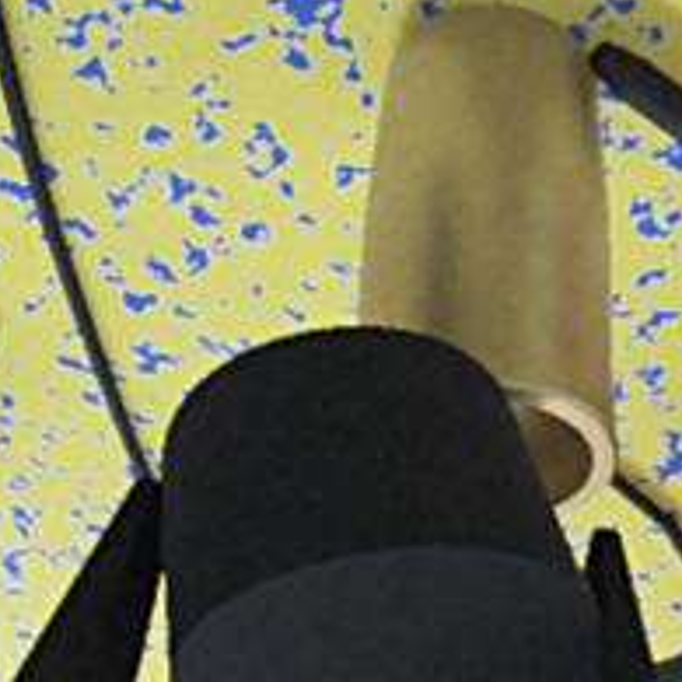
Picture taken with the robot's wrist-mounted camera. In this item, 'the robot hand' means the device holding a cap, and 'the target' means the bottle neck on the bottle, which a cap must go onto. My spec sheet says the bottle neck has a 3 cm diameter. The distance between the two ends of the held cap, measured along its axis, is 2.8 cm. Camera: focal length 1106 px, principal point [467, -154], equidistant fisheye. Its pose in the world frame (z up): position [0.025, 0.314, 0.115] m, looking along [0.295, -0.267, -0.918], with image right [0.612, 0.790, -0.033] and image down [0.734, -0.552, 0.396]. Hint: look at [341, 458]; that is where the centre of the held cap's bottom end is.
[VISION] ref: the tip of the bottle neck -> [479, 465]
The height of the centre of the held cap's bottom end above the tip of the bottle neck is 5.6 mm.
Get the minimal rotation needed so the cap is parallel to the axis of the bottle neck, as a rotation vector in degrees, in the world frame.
[18, -2, 0]

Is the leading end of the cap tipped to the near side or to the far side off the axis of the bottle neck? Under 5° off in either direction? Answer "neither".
Far side

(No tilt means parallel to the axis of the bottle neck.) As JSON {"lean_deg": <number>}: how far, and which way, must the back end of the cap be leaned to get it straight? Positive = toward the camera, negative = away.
{"lean_deg": -11}

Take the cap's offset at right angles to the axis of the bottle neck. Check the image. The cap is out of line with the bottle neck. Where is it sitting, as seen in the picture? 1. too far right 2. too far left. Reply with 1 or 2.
2

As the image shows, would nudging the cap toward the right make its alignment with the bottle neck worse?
No

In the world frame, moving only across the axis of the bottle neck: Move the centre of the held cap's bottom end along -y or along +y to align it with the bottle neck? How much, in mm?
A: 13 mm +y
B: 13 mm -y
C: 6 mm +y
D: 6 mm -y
C

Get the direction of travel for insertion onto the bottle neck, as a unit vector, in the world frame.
[0.00, 0.00, -1.00]

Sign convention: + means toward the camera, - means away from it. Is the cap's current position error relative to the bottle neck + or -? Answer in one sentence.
The error is +.

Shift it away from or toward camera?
Away

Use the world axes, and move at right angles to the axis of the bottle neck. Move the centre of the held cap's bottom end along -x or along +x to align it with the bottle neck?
+x

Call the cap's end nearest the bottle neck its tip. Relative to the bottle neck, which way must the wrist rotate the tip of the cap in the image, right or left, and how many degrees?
Right, 14 degrees

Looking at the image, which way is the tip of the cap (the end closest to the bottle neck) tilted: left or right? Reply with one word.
left
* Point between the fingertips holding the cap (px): [374, 534]
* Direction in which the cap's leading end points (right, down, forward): [-0.23, -0.23, 0.95]
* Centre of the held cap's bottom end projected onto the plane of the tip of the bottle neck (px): [347, 416]
